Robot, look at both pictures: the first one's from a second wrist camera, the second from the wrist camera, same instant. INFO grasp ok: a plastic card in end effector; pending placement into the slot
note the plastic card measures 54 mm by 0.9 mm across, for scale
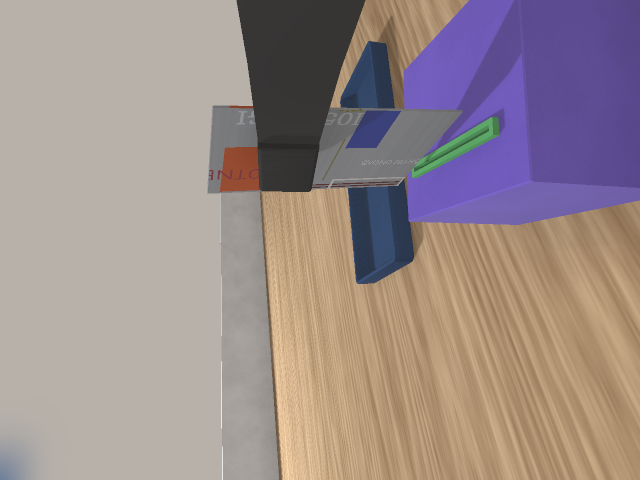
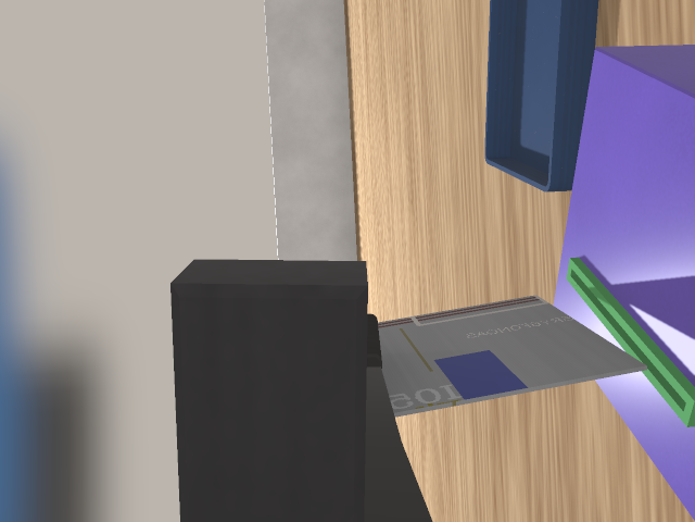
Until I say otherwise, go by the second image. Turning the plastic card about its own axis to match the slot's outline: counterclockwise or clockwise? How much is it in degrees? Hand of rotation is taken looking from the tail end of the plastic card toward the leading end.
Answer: 15 degrees clockwise
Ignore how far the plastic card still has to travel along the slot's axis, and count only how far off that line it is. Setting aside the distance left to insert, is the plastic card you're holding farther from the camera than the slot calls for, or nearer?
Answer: Farther
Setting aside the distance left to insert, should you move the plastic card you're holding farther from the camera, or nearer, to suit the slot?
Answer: Nearer
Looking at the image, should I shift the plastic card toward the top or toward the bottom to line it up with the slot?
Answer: Shift it toward the bottom of the image.
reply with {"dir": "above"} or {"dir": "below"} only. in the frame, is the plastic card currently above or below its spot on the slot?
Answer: {"dir": "above"}
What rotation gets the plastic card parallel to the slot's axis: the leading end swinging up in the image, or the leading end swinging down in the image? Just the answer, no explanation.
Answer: down
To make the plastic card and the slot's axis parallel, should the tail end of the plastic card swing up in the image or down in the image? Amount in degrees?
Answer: 6 degrees up
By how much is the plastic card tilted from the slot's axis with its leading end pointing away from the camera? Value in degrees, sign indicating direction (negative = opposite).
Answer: -1
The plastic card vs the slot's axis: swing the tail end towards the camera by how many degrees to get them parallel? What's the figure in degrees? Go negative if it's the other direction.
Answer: 1
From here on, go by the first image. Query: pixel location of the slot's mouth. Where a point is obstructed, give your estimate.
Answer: [445, 152]
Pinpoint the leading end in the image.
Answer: [425, 153]
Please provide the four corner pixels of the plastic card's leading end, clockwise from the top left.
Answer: [460, 112], [461, 114], [399, 184], [398, 182]
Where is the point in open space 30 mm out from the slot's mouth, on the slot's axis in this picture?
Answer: [376, 147]
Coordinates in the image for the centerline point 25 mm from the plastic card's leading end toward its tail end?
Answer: [369, 153]
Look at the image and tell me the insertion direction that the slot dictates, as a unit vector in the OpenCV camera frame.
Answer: [0.97, 0.02, 0.25]
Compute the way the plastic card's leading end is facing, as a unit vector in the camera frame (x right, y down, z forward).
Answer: [0.95, -0.07, 0.30]
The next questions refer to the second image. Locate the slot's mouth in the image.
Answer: [619, 330]
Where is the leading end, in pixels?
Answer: [584, 326]
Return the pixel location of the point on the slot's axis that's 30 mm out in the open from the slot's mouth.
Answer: [492, 338]
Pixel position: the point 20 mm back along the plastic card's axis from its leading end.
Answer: [500, 341]
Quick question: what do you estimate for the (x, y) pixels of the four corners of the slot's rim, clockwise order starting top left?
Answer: [572, 268], [685, 402], [683, 411], [570, 276]
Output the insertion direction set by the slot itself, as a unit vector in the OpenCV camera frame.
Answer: [0.99, -0.05, 0.11]
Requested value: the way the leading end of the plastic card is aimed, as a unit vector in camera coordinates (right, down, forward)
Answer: [0.98, -0.16, 0.11]
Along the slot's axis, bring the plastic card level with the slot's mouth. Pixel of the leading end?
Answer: [614, 324]
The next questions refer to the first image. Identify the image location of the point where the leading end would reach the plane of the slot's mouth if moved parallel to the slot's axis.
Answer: [442, 154]
